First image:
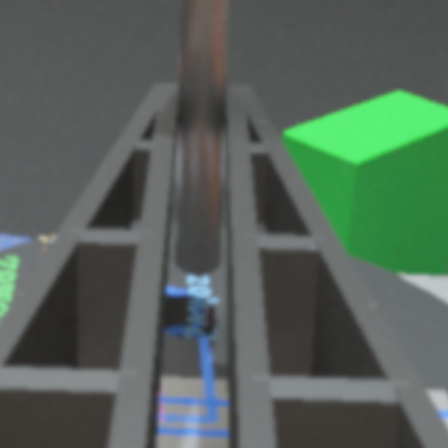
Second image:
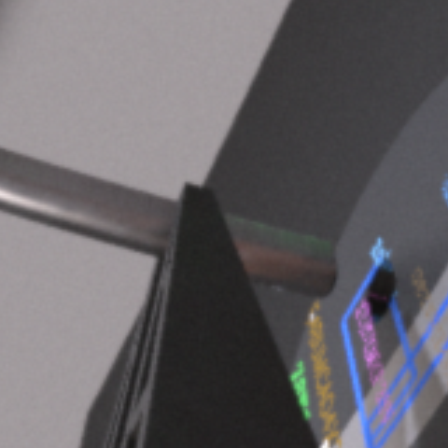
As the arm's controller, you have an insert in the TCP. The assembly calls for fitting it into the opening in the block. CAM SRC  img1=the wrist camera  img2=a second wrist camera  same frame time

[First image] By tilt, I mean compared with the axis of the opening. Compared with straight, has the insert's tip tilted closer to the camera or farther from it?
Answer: Farther from the camera.

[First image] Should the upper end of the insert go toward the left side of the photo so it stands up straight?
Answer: No

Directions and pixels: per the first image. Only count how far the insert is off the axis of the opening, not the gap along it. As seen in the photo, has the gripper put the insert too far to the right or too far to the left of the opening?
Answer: It has put it too far to the right.

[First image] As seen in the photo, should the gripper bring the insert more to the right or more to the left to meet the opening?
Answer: It should bring it more to the left.

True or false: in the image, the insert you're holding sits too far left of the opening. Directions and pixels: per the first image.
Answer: False
